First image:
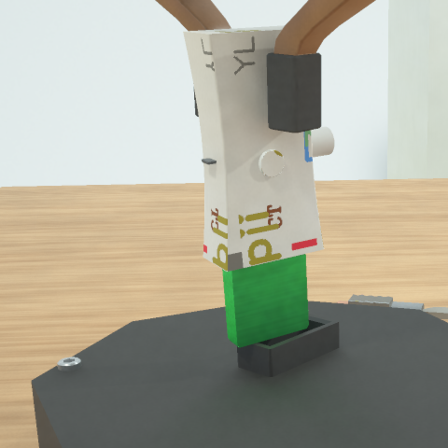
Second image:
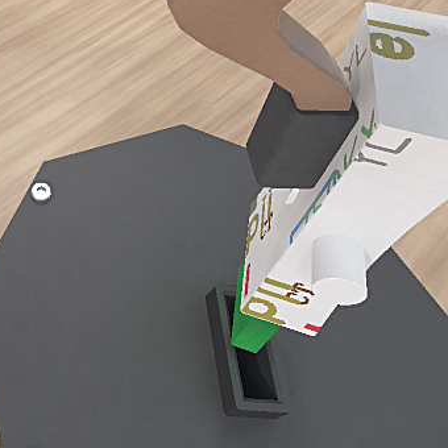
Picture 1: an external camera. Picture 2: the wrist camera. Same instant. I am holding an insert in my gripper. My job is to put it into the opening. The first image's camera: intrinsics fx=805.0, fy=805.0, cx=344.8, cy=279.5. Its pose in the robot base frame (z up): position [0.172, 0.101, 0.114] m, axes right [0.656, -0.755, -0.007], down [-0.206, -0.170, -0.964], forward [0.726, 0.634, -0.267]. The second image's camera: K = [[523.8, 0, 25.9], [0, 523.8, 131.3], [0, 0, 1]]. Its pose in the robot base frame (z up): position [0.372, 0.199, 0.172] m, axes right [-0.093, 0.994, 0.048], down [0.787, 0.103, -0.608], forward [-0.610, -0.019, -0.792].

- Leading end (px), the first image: (269, 334)
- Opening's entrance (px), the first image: (289, 329)
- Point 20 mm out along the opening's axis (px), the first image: (287, 263)
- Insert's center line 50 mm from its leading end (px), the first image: (258, 158)
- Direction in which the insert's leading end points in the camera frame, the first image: [0.02, 0.94, 0.35]
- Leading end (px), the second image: (246, 308)
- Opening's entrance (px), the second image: (251, 343)
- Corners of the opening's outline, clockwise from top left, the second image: (226, 294), (256, 296), (279, 399), (245, 397)
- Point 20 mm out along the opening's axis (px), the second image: (286, 317)
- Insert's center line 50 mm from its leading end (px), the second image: (330, 197)
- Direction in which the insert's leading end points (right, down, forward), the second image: [-0.01, 0.67, 0.74]
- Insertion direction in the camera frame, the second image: [-0.05, 0.61, 0.79]
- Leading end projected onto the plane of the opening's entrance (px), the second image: (244, 310)
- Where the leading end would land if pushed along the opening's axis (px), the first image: (269, 337)

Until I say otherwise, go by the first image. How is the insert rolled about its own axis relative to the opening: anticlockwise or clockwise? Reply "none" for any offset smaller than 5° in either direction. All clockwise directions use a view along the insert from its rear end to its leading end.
Clockwise

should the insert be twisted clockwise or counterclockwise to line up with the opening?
counterclockwise

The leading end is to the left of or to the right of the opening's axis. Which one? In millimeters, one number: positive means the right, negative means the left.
-6

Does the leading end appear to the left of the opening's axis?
Yes

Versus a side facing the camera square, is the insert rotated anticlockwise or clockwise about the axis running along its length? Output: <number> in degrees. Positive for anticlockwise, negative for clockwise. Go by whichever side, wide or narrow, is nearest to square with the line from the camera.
27

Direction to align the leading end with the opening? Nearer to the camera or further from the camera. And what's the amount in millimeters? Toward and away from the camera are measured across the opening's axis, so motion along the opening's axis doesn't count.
Further, 6 mm

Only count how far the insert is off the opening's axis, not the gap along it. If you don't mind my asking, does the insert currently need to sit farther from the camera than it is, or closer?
farther

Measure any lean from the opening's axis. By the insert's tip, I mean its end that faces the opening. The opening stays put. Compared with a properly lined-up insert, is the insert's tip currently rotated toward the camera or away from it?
The tip is rotated 5° away from the camera.

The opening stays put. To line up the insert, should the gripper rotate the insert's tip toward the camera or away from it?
Rotate the tip 5° toward the camera.

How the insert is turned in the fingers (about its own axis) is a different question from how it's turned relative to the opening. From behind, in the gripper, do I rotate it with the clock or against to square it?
against

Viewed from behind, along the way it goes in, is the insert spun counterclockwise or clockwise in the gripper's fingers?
clockwise

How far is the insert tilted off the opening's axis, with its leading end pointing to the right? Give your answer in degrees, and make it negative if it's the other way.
1
